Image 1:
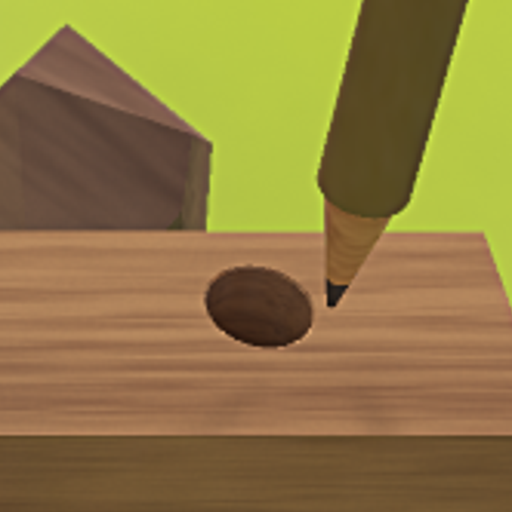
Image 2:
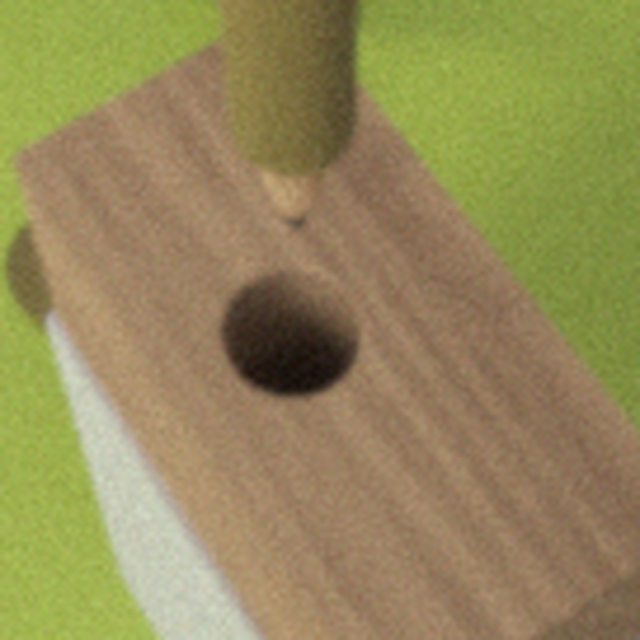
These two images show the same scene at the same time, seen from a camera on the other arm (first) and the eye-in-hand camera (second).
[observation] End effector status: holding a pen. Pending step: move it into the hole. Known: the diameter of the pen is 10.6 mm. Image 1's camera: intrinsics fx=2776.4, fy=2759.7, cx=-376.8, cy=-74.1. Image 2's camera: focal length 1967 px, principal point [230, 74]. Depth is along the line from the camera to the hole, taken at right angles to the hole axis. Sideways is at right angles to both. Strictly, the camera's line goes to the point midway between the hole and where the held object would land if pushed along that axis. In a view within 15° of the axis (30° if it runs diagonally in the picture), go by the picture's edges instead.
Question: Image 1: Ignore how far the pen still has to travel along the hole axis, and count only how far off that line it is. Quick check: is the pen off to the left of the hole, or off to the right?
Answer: It's off to the right.

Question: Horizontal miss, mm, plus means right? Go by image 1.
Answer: 7.9 mm

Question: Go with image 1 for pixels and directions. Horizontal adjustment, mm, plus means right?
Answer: -7.9 mm

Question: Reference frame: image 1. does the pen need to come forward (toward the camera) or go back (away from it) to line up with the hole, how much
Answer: back, 2.0 mm
